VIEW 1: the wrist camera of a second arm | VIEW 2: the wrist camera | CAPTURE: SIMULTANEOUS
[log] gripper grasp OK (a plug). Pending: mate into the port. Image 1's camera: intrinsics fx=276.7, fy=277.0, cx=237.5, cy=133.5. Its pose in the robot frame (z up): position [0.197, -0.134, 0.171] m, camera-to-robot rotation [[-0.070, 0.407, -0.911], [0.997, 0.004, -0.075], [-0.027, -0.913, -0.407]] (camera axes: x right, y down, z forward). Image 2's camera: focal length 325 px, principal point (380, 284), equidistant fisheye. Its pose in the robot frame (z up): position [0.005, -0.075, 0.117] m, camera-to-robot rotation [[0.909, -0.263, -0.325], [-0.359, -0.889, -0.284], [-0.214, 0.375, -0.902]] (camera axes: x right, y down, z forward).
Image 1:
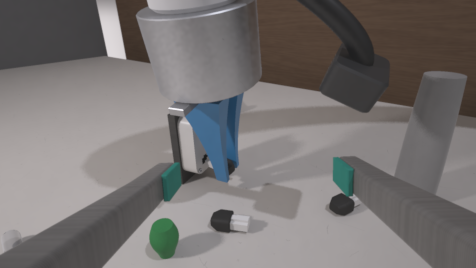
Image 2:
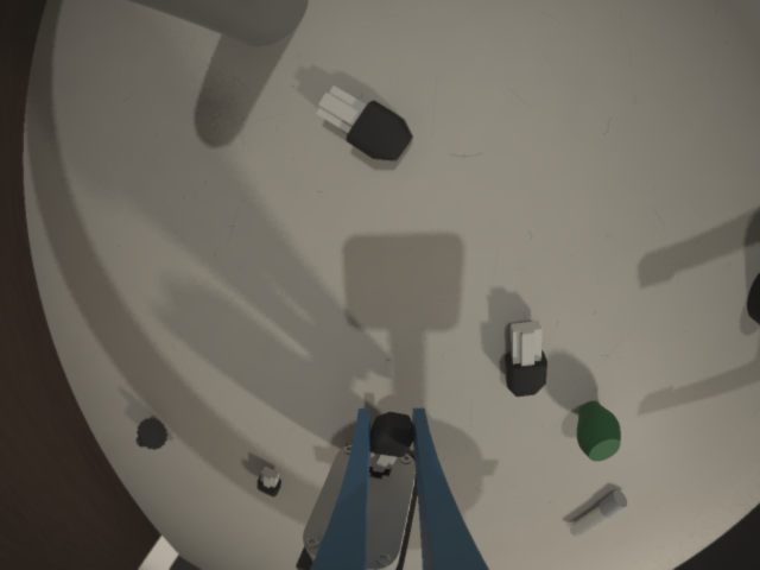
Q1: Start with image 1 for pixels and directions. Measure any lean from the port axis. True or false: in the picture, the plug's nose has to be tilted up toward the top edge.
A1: False
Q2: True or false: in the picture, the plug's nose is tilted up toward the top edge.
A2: True
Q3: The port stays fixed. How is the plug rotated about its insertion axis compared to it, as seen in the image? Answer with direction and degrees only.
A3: counterclockwise 12.4 degrees
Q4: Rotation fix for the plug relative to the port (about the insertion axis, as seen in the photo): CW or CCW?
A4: CW
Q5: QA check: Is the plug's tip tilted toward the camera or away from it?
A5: The tip is tilted 12.3° away from the camera.
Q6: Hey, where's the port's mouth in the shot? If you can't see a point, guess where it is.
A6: (205, 159)
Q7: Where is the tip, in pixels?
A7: (209, 159)
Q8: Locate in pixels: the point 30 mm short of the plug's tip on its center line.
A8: (229, 169)
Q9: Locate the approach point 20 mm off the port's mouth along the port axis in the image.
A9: (221, 162)
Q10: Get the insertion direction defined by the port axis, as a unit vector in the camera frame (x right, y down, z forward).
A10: [-0.90, -0.15, 0.40]
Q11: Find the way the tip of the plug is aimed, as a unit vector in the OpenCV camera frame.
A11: [-0.76, -0.27, 0.60]
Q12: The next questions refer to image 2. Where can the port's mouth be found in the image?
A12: (378, 468)
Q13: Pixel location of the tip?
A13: (378, 462)
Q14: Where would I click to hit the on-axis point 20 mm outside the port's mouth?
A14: (378, 442)
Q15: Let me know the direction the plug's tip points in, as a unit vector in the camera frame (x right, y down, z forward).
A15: [-0.26, 0.88, 0.40]
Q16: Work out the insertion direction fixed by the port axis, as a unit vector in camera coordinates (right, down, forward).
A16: [0.00, 0.92, 0.38]
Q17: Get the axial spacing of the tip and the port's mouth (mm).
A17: 4.9 mm
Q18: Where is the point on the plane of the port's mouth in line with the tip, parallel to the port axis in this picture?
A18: (378, 468)
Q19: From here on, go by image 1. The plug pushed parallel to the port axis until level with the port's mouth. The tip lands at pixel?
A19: (205, 159)
